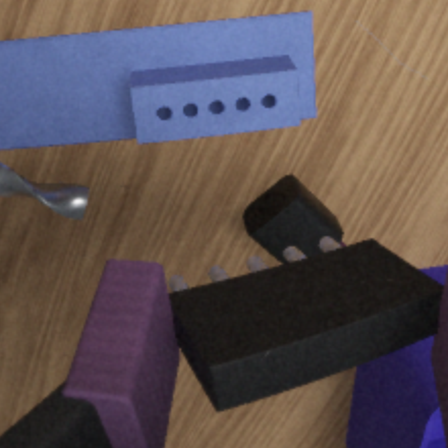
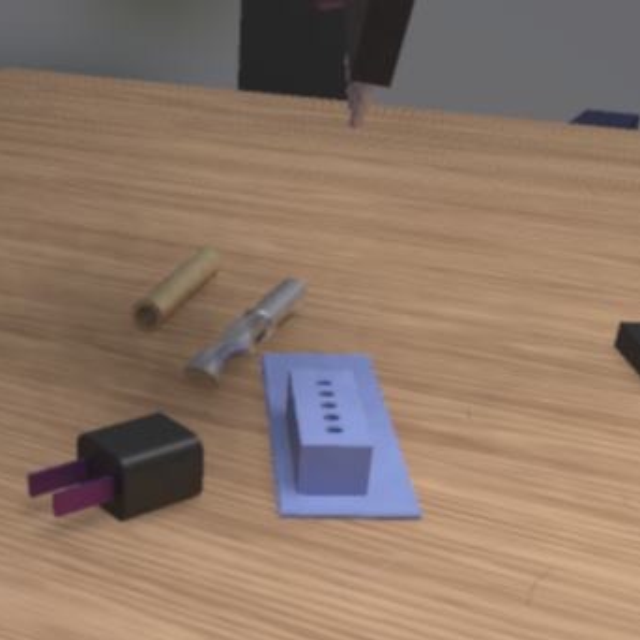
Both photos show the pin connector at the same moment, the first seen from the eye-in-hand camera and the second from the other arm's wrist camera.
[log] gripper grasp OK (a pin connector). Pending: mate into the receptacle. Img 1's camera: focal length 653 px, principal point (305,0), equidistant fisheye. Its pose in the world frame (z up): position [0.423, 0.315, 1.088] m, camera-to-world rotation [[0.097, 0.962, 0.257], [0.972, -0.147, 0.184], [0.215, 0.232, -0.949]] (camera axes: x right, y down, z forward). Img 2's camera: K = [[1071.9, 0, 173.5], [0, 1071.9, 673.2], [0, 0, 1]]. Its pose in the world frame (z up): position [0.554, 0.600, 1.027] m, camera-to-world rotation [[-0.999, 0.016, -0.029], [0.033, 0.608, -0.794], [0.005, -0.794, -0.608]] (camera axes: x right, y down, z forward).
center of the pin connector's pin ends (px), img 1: (253,263)
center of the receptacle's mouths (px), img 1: (216,108)
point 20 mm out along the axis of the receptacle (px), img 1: (223,136)
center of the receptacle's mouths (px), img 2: (328,404)
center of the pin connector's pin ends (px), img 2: (353,93)
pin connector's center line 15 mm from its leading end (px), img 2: (371,24)
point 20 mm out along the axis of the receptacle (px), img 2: (335,333)
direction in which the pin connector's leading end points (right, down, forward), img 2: [-0.14, 0.61, 0.78]
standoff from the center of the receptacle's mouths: 77 mm
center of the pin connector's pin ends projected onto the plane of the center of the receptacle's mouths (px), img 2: (323,404)
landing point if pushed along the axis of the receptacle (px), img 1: (217,112)
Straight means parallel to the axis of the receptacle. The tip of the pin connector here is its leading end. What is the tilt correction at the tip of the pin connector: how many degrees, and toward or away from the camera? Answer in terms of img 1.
7° toward the camera
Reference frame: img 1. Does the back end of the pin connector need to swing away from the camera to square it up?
Yes
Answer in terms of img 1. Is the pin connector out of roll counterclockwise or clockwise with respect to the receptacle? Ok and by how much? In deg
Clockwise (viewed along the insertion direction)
clockwise, 2 degrees
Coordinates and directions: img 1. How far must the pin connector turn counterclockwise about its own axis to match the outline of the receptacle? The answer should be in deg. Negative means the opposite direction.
2
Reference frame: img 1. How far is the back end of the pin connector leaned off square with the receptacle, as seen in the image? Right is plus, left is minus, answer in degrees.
15°
